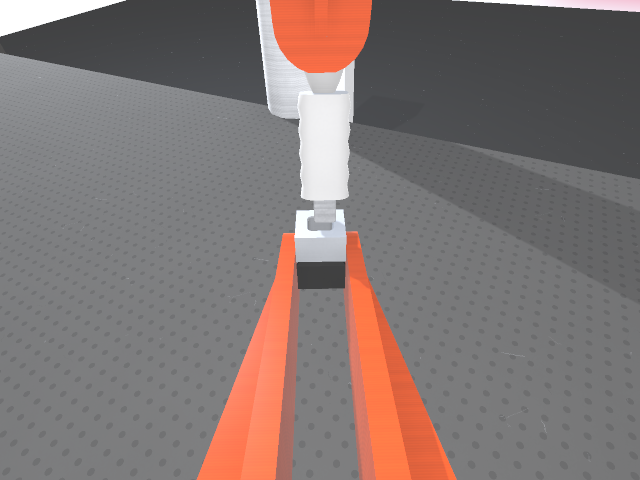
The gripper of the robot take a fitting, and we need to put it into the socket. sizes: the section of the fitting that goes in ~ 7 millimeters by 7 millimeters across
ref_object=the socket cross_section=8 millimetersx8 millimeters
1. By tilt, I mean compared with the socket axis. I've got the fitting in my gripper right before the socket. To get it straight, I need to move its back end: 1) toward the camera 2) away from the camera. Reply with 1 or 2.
1
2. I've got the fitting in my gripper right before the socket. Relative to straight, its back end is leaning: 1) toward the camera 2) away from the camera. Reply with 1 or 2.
2
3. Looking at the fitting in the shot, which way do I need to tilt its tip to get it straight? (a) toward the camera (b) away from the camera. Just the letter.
b
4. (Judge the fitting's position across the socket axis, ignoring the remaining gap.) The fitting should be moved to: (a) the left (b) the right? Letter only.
a
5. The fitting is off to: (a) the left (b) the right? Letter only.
b
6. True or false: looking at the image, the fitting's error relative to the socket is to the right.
True
